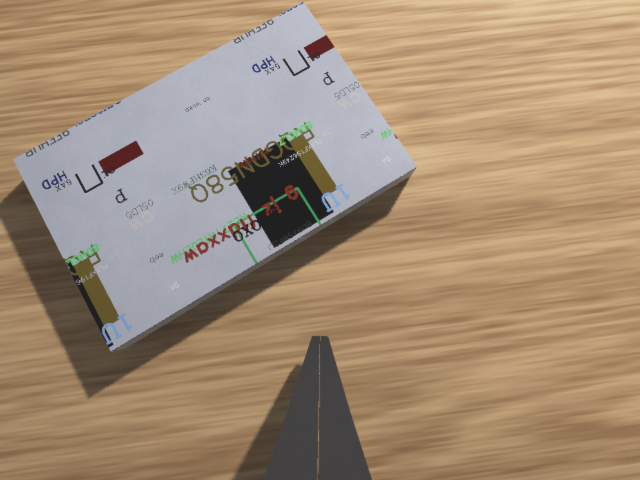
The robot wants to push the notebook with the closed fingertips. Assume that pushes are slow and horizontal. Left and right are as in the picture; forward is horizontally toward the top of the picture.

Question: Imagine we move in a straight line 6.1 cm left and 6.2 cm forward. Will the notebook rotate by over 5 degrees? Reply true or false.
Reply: true
